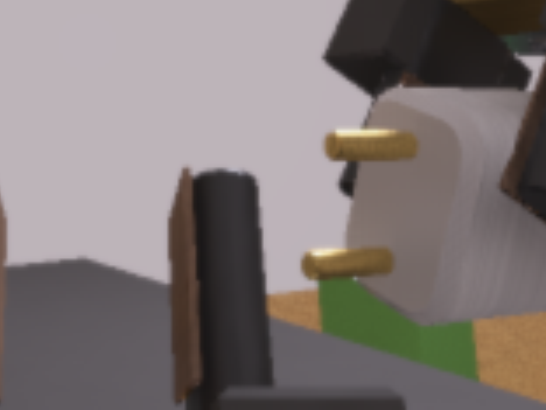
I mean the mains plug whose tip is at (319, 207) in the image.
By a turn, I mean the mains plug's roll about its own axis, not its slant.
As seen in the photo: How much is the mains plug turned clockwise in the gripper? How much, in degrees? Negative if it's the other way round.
+20
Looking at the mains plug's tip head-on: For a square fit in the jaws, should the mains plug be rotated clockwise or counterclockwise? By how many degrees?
Counterclockwise, 20°
